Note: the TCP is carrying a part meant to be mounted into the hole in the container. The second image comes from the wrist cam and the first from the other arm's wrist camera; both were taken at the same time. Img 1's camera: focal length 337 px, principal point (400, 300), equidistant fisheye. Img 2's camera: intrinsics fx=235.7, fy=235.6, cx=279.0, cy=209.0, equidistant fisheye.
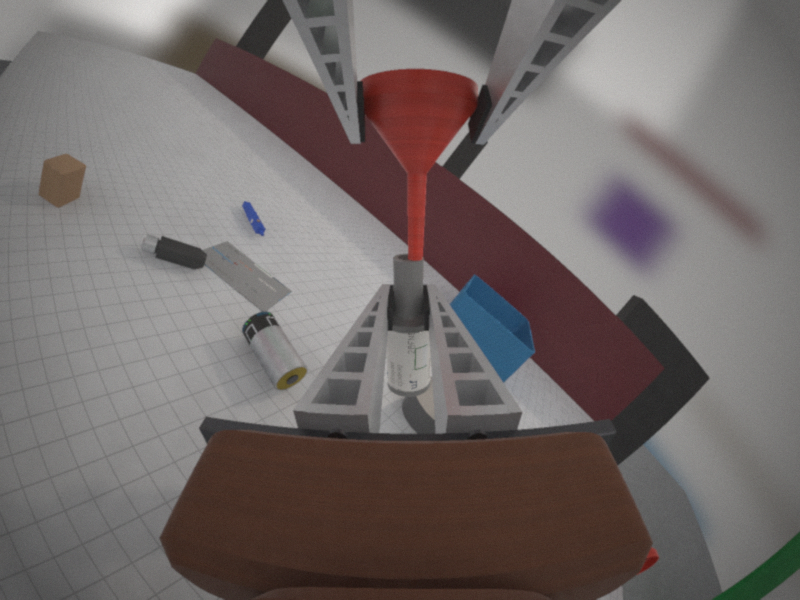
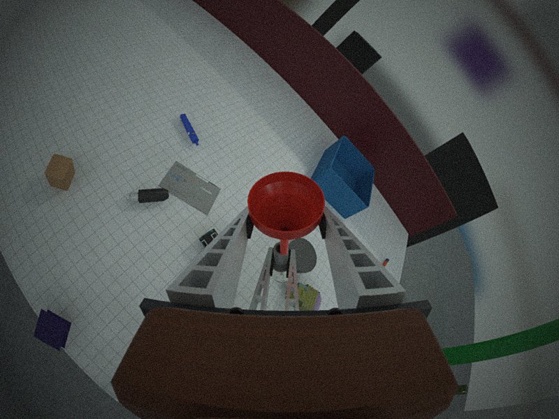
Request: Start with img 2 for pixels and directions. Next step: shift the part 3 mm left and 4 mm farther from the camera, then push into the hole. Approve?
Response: Yes. It's already straight, so go ahead.
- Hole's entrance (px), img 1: (408, 257)
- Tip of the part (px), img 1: (415, 258)
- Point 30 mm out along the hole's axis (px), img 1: (407, 197)
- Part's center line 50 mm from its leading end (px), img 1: (417, 155)
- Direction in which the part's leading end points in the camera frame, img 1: [-0.01, 0.93, 0.37]
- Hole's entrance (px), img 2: (280, 248)
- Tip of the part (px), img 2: (283, 251)
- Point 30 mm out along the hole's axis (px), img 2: (280, 234)
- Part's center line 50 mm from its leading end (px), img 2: (285, 224)
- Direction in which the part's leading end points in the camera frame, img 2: [0.00, 0.59, 0.81]
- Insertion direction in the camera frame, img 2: [0.02, 0.57, 0.82]
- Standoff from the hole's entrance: 0 mm
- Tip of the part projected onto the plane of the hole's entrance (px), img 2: (283, 251)
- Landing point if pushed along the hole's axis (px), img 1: (415, 259)
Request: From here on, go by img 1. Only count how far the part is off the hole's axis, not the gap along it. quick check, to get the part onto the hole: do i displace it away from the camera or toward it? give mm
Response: away from the camera, 4 mm
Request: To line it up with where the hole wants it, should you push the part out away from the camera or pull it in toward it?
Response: Push out
